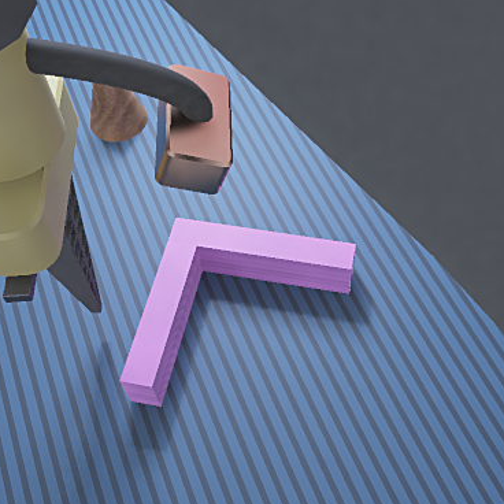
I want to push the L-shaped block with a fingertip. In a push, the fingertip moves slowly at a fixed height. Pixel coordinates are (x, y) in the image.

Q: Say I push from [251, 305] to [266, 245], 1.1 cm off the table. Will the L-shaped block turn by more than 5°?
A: Yes
